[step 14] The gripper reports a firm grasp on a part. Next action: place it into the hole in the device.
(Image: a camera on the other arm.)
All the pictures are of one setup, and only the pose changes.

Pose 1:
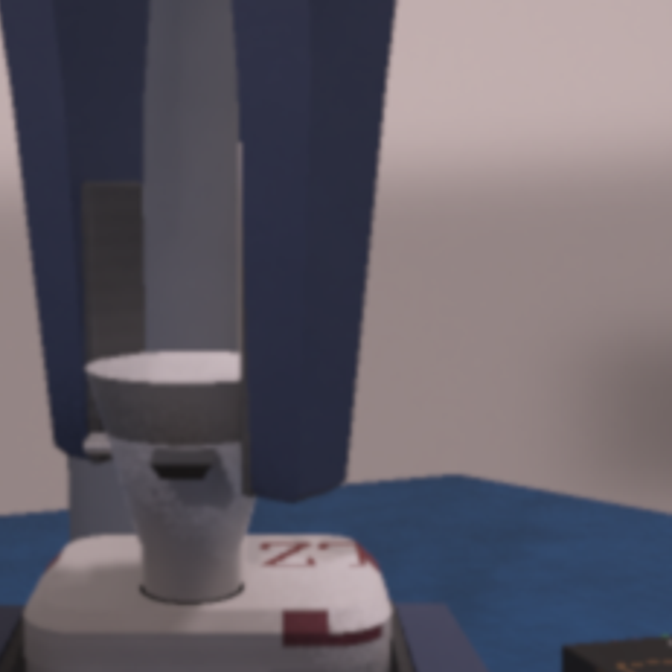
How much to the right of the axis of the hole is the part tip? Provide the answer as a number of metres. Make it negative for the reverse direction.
0.000

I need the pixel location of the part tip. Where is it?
(192, 585)

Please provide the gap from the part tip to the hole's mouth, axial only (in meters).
0.000 m

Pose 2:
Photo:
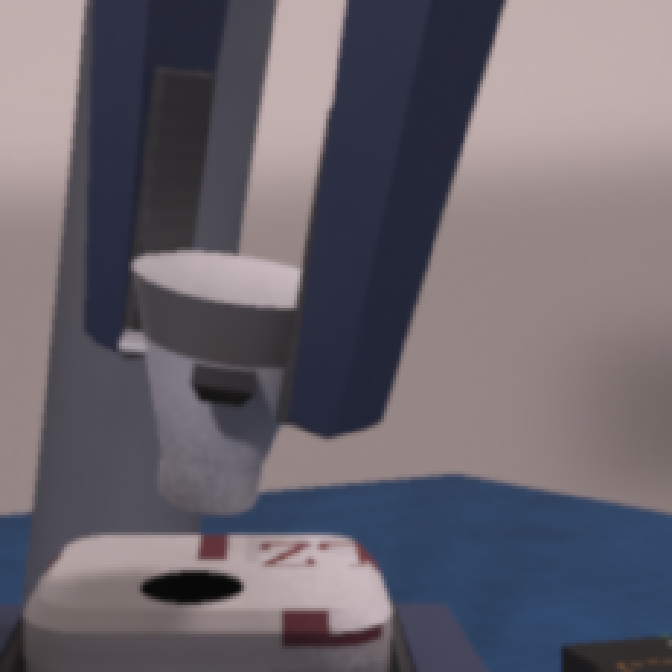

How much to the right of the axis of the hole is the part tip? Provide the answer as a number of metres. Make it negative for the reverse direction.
0.002

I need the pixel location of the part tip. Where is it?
(207, 494)

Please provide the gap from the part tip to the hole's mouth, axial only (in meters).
0.012 m

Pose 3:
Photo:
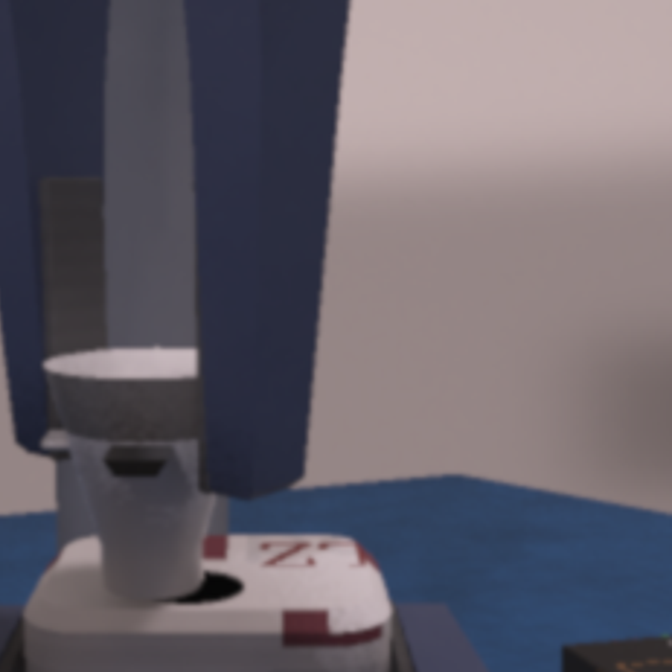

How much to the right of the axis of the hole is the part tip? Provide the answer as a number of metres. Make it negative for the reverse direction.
-0.005

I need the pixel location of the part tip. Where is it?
(152, 583)

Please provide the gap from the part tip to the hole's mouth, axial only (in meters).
0.001 m

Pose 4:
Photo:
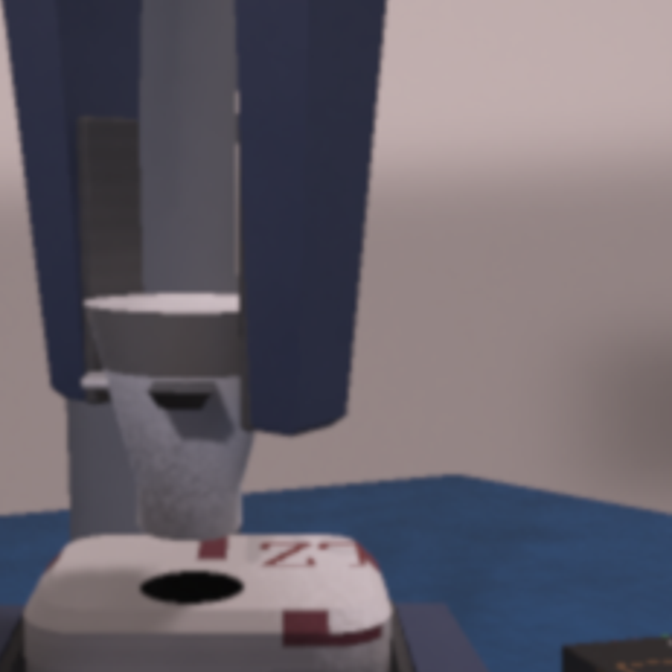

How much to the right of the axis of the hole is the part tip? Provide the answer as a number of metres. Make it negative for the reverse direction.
0.000

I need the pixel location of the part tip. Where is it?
(189, 527)

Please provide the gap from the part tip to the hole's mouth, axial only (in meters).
0.008 m

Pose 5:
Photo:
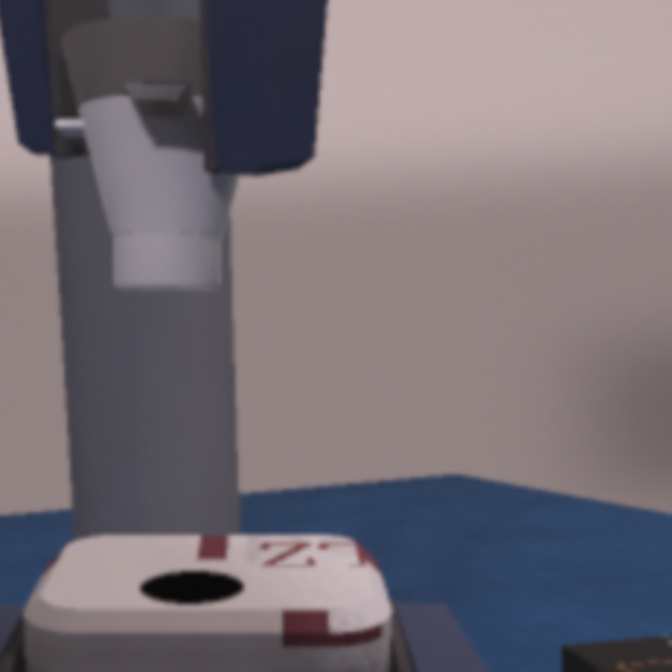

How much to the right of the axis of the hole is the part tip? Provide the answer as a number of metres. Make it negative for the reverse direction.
-0.003

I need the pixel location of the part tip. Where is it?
(166, 288)

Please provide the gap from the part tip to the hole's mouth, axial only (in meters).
0.039 m

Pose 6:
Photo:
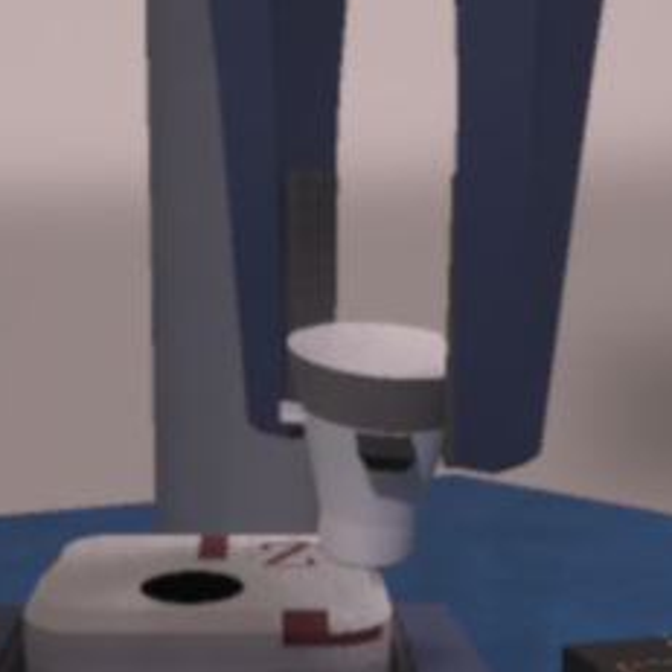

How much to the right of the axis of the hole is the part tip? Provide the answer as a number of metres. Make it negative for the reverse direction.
0.023

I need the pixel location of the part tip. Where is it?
(364, 546)

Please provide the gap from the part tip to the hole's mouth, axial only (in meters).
0.002 m

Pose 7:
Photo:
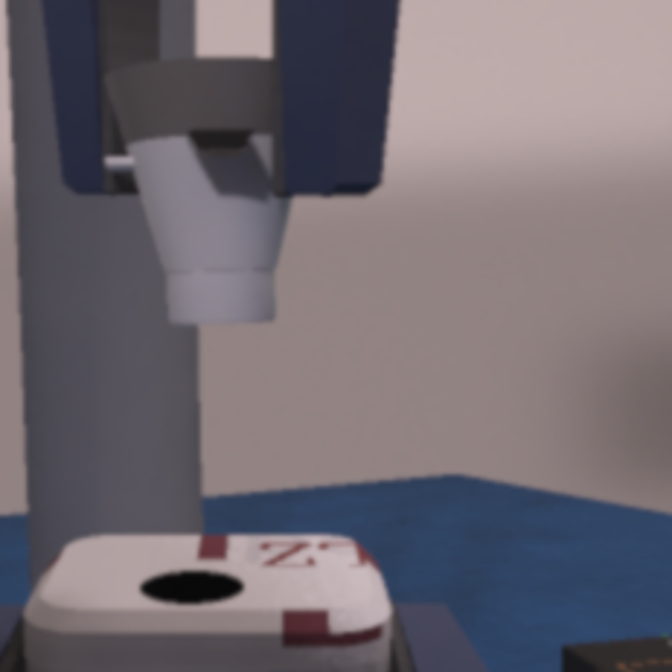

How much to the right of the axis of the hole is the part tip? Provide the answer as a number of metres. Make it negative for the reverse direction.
0.004

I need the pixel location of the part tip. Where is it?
(222, 322)

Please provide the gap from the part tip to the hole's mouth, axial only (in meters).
0.035 m

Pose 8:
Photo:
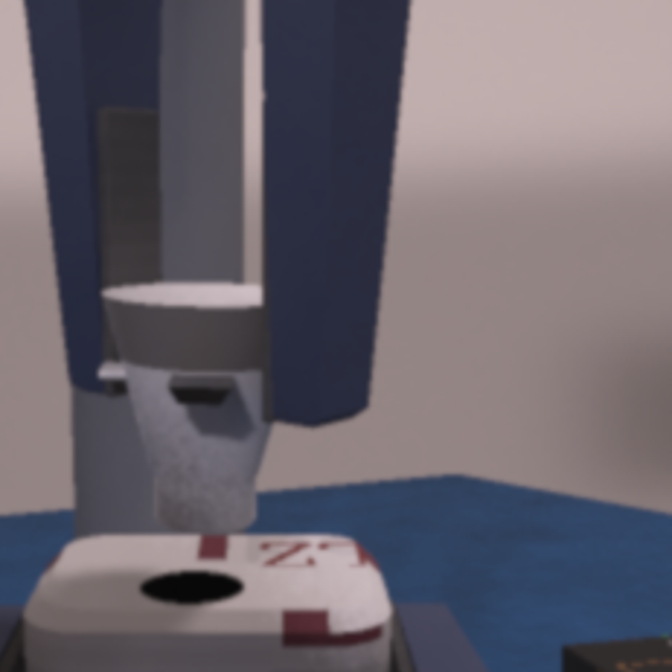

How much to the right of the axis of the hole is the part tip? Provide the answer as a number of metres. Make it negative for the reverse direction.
0.002

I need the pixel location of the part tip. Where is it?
(204, 519)

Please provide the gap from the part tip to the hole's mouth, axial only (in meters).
0.009 m
